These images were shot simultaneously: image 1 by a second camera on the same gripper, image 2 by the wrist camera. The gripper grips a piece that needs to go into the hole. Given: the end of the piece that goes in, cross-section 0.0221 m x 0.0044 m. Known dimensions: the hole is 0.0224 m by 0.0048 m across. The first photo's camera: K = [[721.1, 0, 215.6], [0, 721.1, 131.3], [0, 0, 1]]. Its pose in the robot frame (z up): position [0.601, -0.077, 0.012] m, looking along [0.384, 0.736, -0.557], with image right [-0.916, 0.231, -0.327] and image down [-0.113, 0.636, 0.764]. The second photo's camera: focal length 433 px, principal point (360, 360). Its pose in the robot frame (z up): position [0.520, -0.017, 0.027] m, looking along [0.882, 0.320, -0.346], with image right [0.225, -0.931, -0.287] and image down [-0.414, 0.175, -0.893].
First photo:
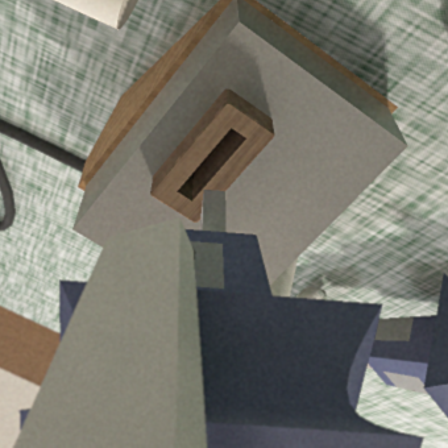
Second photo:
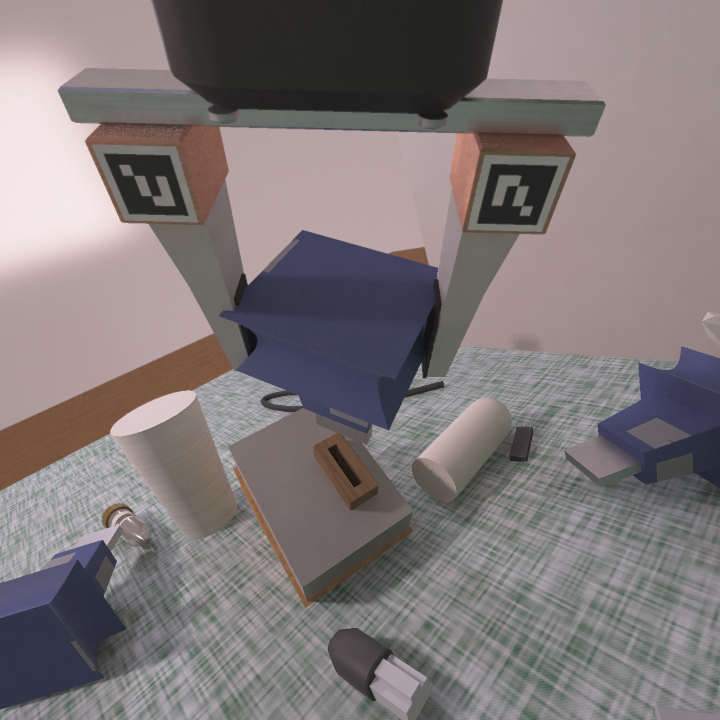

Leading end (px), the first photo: (209, 232)
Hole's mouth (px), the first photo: (211, 165)
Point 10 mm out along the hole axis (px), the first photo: (210, 186)
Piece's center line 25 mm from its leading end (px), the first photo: (208, 312)
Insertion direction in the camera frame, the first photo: [0.00, -0.45, 0.89]
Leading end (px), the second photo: (344, 430)
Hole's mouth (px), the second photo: (344, 465)
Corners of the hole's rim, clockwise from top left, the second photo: (327, 448), (336, 443), (363, 481), (354, 487)
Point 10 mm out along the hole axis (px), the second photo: (344, 454)
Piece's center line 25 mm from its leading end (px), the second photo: (343, 392)
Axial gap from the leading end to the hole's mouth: 28.8 mm
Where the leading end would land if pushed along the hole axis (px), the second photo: (344, 464)
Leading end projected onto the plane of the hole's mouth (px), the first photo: (210, 165)

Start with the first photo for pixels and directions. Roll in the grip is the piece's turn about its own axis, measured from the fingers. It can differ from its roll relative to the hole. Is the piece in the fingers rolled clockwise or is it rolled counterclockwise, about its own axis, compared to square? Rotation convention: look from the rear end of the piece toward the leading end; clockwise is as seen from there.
Clockwise

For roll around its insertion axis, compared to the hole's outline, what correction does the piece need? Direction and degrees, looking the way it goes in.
Clockwise 32°

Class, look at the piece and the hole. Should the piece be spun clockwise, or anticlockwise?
clockwise

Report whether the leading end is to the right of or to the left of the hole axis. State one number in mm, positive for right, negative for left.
-0.1

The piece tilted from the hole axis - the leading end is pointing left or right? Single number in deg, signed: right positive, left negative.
0
